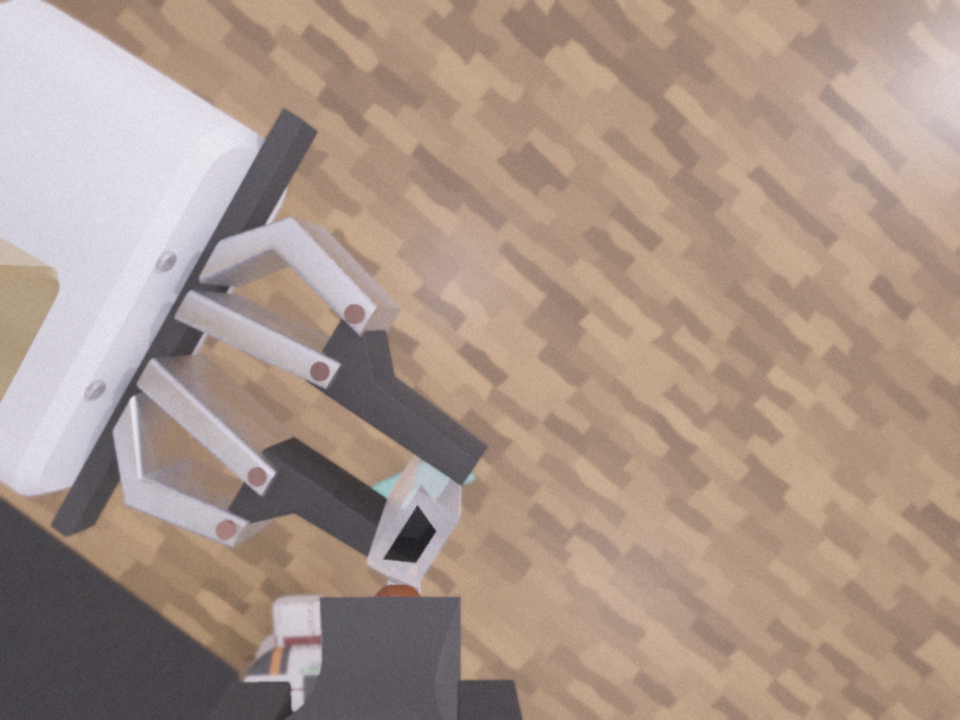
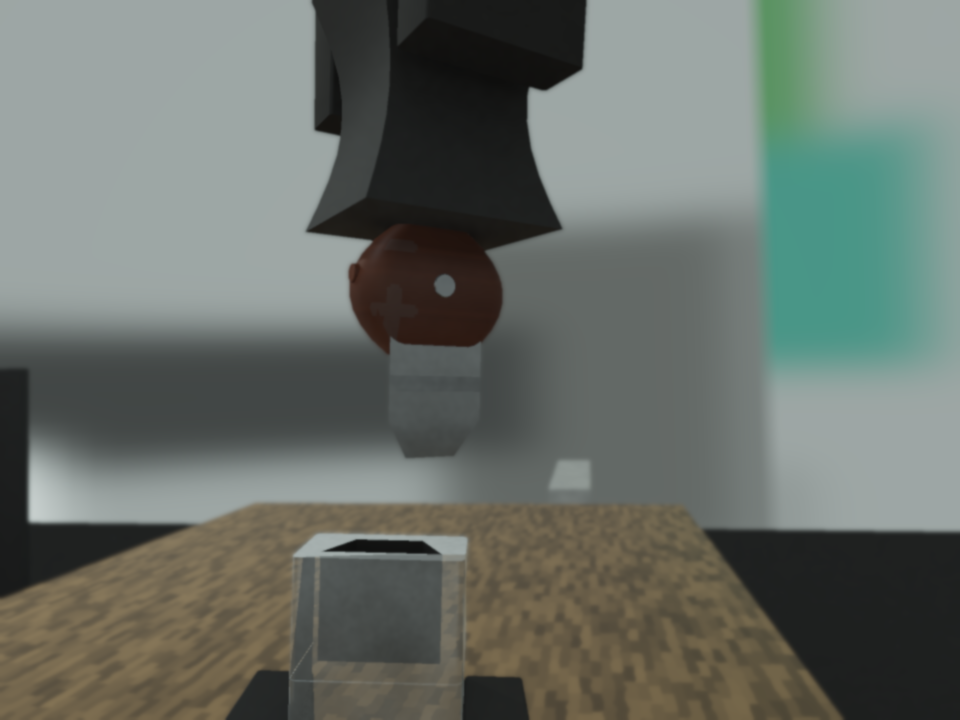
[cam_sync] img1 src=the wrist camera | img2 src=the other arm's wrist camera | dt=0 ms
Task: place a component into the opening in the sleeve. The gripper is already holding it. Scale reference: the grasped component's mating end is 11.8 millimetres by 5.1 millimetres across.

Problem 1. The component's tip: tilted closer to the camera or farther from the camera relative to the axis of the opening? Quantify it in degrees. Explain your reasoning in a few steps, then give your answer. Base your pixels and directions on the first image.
Tip at (408, 586)
30 mm back along its center line: (388, 688)
If it were straight, that would be at (390, 689)
The difference has a component of 0.4 px closer to the camera
At about 6.5 px/mm, that's 0.4 / 6.5 = 0.1 mm
Its tail end leans asin(0.1 / 30) = 0° that way
Answer: 0°
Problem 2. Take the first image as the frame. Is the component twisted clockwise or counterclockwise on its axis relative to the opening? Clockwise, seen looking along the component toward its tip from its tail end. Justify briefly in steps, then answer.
Across its tip, its midline runs from (401, 586) to (416, 586)
Matched to the opening, that would run from (402, 582) to (415, 590)
So it's rolled about 32° counterclockwise
Answer: counterclockwise
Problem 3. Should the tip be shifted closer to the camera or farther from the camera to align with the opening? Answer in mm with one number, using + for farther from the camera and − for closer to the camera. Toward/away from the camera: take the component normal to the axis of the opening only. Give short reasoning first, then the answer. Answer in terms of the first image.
The first image: tip at (408, 586), opening at (413, 539)
The second image: tip at (424, 456), opening at (385, 546)
Let g be the gap along the axis, d the offset away from the first image's camera, and s the offset to the right in the first image
s ≈ 0.8 mm
In the first image it looks 8.3 mm out along the axis: 0.41 g + 0.91 d - 0.01 s = 8.3
In the second image it looks 10.3 mm out along the axis: 0.97 g + 0.05 d + 0.23 s = 10.3
Solving: g = 10.2 mm, d = 4.5 mm
Answer: -4.5
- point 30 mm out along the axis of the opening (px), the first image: (397, 619)
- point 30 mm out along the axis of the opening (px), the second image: (392, 285)
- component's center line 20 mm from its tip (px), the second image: (428, 287)
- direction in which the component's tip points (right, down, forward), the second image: [-0.02, 1.00, -0.02]
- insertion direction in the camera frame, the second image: [-0.02, 1.00, -0.03]
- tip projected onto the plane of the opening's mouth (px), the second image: (422, 541)
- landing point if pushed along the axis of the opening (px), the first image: (413, 562)
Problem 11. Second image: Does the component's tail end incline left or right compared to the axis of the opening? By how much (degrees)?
0°
